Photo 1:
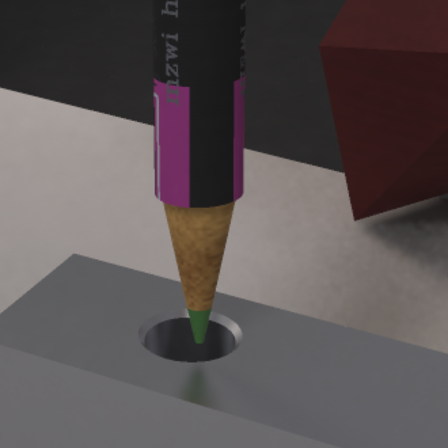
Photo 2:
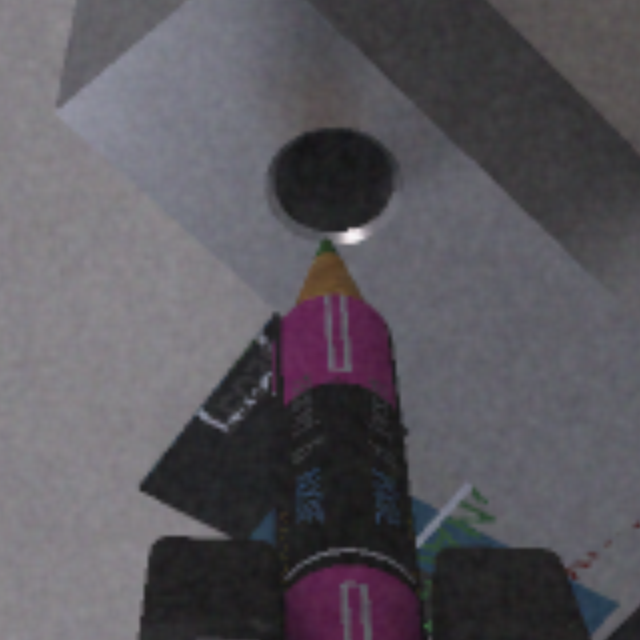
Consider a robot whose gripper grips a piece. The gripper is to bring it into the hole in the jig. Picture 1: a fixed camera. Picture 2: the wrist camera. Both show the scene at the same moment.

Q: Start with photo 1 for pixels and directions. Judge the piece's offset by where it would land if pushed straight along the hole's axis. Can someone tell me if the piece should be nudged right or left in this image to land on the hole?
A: It should be nudged left.

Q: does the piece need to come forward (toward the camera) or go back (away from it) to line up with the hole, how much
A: back, 6 mm

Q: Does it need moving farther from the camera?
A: Yes.

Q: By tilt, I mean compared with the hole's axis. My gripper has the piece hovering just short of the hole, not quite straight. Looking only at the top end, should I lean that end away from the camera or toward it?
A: Toward the camera.

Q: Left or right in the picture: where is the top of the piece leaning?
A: Left

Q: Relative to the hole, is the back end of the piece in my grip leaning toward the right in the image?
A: No

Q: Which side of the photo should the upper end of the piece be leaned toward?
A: The right.
